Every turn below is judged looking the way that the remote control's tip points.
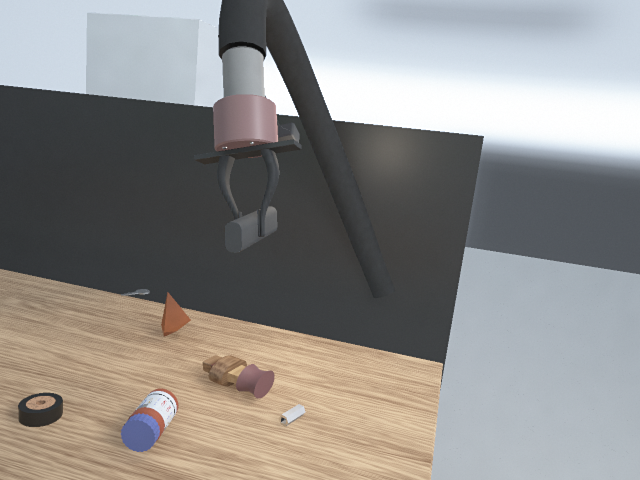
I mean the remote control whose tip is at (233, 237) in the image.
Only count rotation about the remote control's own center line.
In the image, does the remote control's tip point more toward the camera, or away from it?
toward

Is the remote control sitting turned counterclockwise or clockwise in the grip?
counterclockwise

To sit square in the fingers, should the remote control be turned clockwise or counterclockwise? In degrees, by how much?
9° clockwise
